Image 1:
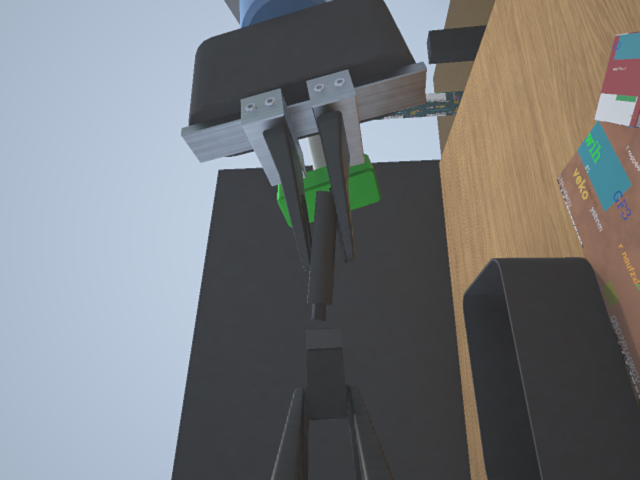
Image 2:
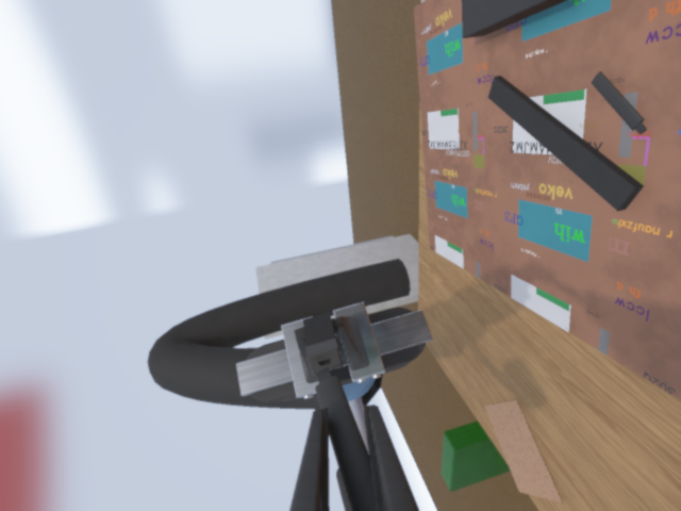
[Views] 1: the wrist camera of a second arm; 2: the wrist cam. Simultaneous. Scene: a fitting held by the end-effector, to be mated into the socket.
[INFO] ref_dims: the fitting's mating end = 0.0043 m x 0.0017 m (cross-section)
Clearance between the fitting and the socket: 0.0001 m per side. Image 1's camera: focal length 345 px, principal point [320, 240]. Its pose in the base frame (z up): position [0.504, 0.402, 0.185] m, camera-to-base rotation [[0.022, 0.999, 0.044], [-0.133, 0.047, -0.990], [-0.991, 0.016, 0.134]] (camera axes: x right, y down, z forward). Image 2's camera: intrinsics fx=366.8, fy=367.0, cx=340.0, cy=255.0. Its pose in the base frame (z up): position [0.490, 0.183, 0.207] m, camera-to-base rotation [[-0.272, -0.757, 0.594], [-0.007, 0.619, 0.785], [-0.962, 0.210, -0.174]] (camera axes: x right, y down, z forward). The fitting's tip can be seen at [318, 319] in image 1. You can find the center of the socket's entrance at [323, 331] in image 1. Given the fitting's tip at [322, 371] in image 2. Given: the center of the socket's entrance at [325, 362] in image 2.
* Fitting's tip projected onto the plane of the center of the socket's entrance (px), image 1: [319, 330]
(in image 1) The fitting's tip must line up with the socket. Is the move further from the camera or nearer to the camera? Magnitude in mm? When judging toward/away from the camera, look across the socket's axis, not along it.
0.4 mm further
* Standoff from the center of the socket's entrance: 3.4 mm
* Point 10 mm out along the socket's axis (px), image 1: [321, 299]
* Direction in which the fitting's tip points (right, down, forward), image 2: [-0.28, -0.41, 0.87]
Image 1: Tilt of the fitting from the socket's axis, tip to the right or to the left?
Left
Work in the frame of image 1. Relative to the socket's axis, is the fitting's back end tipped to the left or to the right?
Right
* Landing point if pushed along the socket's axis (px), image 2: [321, 364]
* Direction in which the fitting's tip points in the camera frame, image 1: [-0.07, 0.92, -0.38]
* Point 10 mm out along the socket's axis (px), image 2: [328, 383]
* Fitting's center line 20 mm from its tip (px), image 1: [322, 258]
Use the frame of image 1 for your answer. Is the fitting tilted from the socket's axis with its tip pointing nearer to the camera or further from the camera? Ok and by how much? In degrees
6° further
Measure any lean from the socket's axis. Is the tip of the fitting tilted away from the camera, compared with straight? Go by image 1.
Yes
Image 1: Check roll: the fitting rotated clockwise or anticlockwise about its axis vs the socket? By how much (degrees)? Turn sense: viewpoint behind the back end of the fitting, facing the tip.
10° anticlockwise
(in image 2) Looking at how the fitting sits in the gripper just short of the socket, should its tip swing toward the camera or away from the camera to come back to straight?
Its tip should swing 5° away from the camera.
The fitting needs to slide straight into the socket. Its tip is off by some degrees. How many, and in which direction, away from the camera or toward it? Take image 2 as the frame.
5 degrees, toward the camera.
